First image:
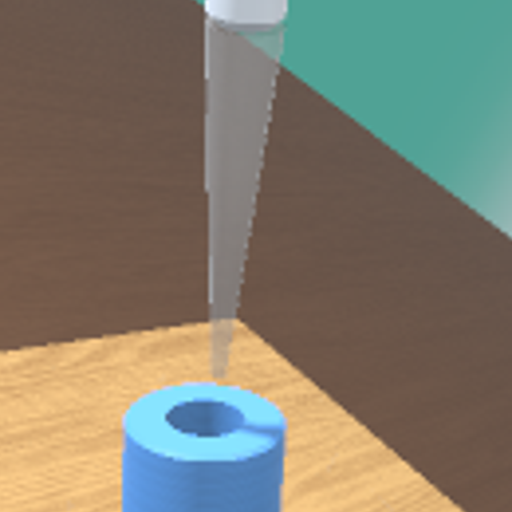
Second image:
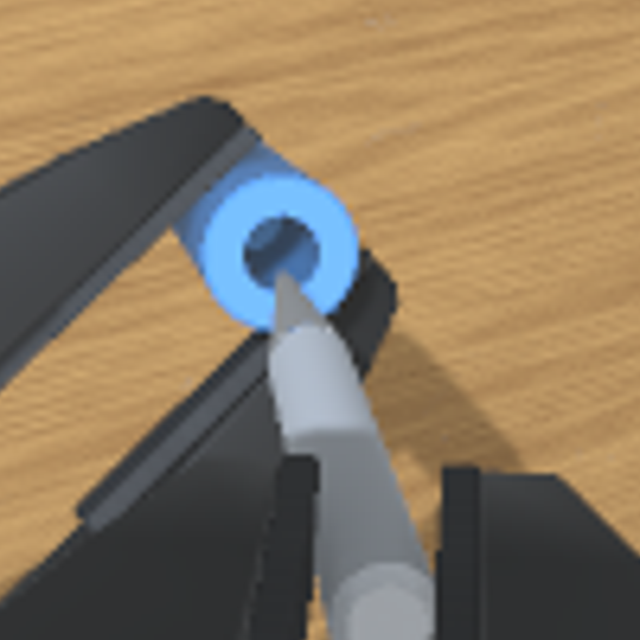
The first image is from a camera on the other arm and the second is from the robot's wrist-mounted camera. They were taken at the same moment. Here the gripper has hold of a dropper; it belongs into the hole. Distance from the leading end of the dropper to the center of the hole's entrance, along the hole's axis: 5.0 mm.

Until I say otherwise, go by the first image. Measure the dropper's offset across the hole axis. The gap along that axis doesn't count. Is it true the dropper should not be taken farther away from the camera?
No
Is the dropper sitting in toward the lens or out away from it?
in
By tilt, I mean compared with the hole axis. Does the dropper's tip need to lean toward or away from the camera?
It needs to lean toward the camera.
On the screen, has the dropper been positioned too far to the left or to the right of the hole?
It has been positioned too far to the right.
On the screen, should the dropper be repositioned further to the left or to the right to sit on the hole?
It should be repositioned further to the left.
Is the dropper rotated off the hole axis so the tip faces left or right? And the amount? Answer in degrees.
left, 1°
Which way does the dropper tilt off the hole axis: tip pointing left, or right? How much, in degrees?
left, 1°
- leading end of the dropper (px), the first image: (218, 375)
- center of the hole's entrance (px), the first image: (205, 418)
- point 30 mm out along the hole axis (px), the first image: (221, 98)
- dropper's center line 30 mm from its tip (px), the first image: (242, 54)
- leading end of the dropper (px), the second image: (283, 278)
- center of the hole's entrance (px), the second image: (281, 254)
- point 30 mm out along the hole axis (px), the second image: (322, 298)
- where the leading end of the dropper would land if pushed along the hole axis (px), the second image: (277, 271)
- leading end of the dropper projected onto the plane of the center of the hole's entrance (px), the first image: (215, 425)
